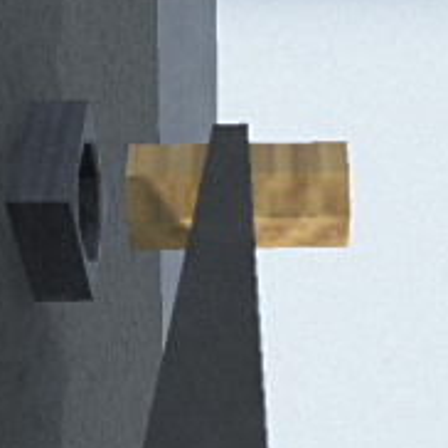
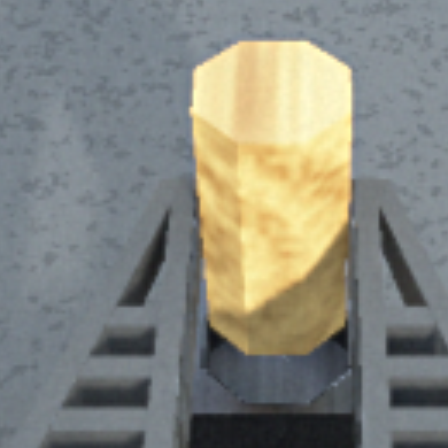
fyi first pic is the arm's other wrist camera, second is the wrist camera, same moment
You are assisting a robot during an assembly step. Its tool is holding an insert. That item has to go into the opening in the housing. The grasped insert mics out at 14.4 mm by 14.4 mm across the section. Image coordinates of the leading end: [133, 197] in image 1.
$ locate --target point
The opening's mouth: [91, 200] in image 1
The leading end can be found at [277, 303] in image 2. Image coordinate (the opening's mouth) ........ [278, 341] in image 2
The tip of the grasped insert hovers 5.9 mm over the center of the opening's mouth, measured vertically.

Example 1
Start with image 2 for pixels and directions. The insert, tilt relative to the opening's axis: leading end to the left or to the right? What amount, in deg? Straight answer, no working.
0.0°
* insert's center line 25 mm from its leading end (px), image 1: [312, 194]
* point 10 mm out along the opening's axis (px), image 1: [162, 199]
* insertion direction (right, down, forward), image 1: [-1.00, 0.02, 0.02]
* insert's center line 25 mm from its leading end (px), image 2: [273, 127]
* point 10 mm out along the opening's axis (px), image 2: [277, 280]
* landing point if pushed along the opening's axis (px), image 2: [278, 338]
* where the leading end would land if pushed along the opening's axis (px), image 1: [91, 198]

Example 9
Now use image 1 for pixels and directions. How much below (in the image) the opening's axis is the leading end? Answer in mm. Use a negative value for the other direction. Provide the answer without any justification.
-0.3

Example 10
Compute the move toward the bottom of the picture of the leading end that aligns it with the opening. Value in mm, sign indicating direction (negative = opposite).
0.3
